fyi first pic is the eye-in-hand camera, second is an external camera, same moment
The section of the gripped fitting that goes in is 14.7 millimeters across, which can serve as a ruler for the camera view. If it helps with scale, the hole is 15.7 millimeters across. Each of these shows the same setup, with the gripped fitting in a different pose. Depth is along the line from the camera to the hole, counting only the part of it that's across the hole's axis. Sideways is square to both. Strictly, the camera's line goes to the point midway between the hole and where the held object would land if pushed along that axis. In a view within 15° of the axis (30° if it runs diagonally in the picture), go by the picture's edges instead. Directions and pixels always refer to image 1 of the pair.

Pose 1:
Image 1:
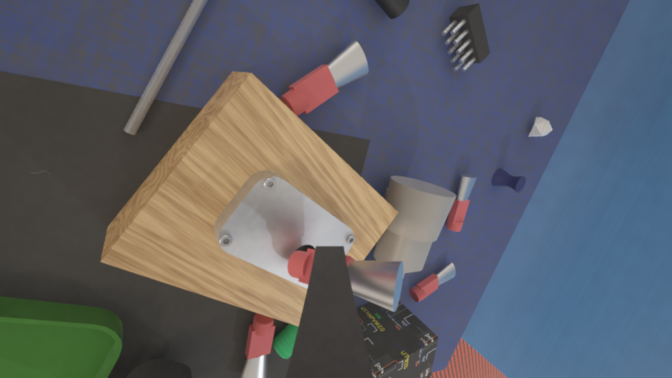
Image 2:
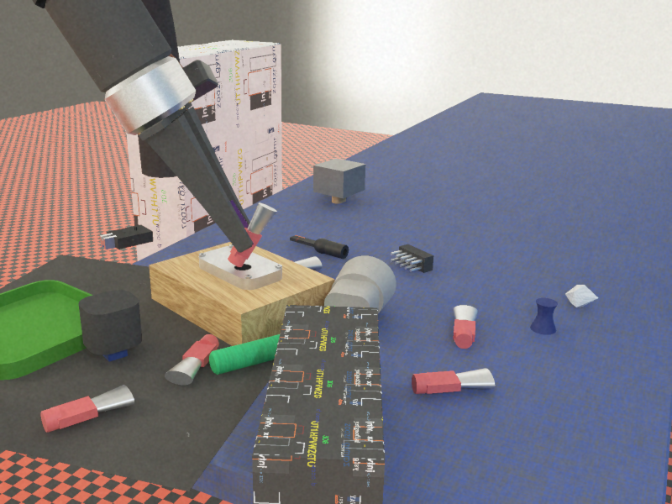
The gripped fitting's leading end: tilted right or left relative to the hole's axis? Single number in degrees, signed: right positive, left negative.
-31
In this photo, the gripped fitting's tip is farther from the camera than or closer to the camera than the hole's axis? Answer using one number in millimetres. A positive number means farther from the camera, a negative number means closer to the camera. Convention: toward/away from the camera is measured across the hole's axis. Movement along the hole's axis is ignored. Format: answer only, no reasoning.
-3.9
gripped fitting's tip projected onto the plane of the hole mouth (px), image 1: (292, 260)

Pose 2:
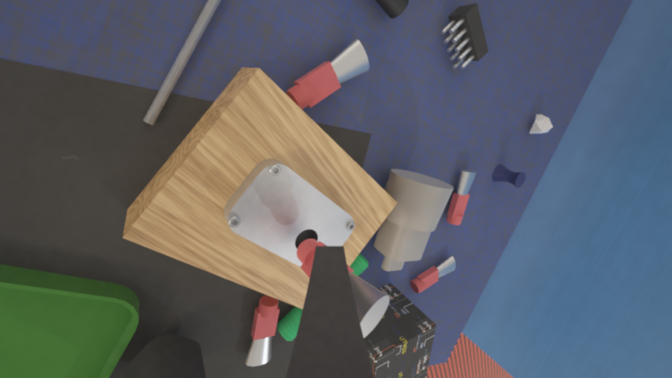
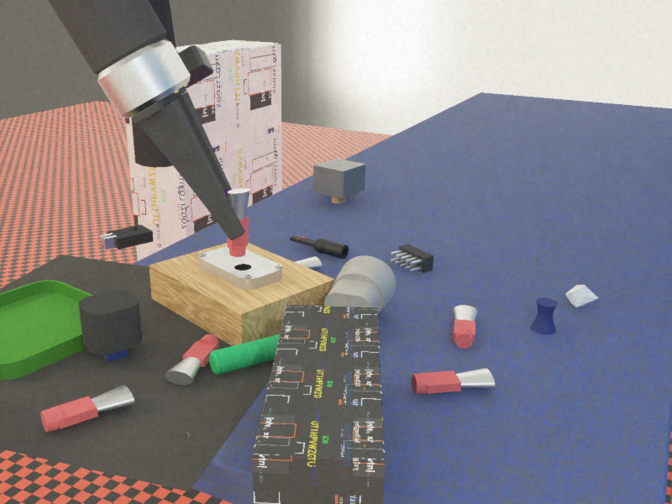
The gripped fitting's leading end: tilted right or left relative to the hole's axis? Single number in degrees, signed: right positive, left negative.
-3
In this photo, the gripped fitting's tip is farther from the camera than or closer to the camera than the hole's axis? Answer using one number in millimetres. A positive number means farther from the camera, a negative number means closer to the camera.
-4.2
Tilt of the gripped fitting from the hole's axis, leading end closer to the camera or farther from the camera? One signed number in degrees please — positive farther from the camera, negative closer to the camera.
-2
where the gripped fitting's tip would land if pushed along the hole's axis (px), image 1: (299, 240)

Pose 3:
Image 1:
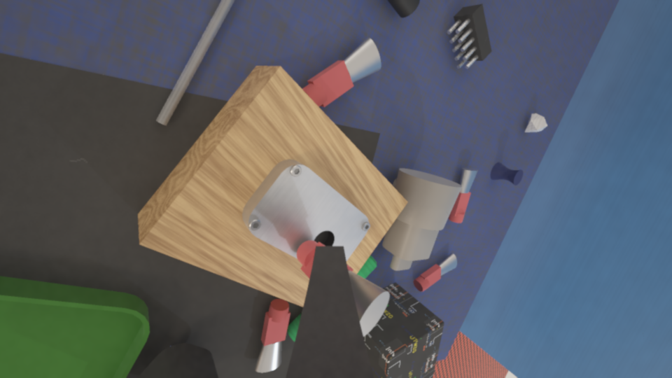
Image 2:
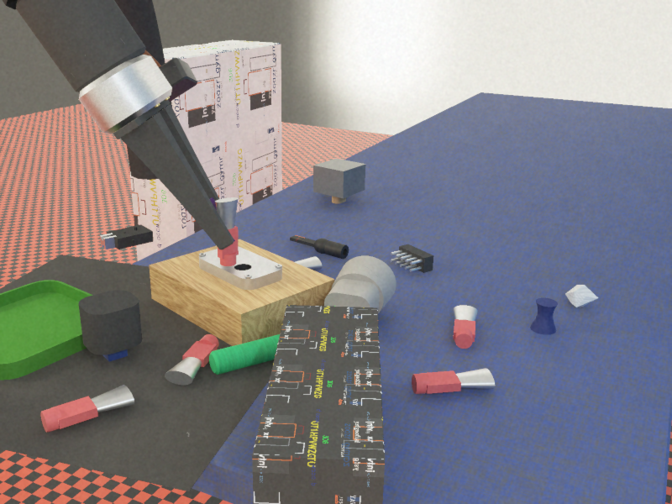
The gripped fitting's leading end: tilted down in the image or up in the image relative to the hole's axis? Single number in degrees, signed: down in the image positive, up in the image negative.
2
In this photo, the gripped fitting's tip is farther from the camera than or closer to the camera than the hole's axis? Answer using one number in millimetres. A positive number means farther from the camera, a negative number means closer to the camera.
-7.5
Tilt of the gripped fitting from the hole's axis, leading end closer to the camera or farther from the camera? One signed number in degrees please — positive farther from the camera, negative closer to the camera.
2
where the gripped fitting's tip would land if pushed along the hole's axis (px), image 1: (305, 248)

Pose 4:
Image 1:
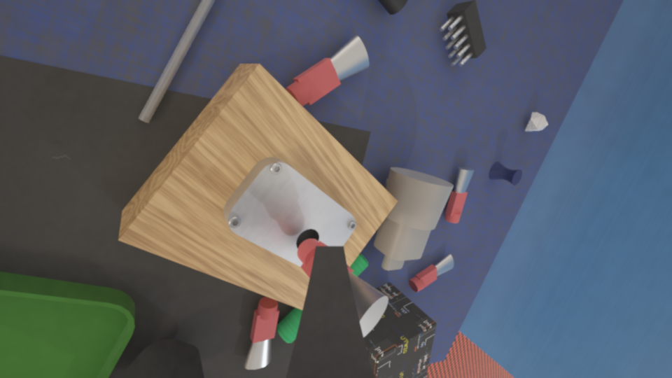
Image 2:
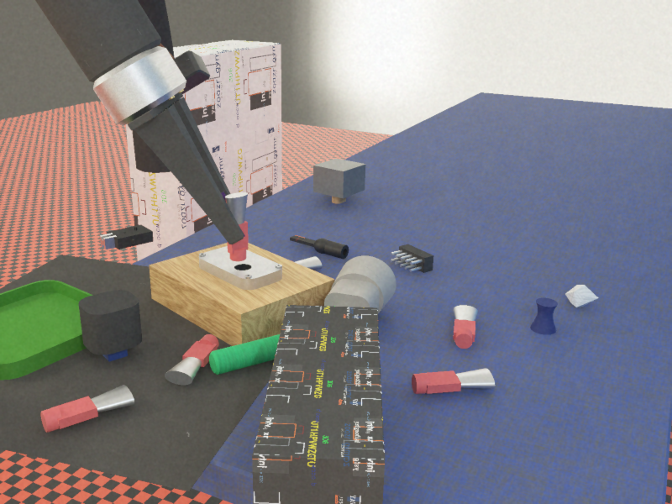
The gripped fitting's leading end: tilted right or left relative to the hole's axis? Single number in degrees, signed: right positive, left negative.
0
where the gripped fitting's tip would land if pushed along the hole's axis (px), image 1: (302, 242)

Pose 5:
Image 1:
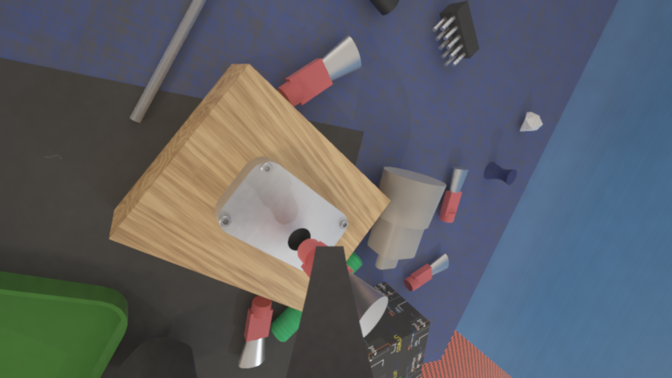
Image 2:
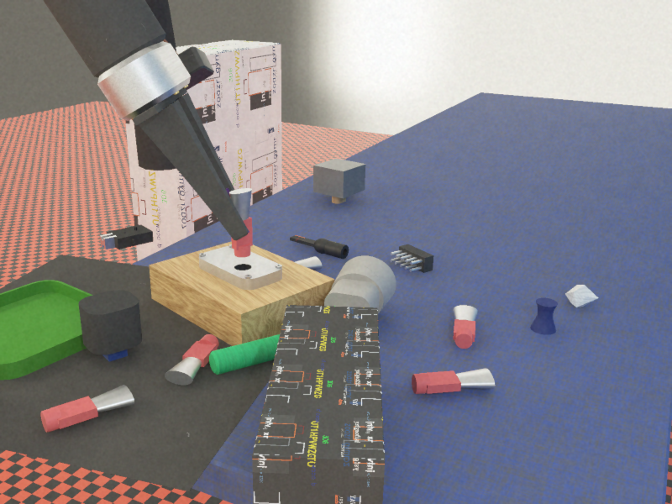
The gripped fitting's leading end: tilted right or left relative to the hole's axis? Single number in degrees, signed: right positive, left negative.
0
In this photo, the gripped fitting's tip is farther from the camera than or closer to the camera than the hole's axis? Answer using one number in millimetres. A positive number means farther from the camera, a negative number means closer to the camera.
0.0
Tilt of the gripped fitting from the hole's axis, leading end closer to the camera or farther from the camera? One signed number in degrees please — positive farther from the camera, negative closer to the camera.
0
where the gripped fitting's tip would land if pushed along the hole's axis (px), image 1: (299, 239)
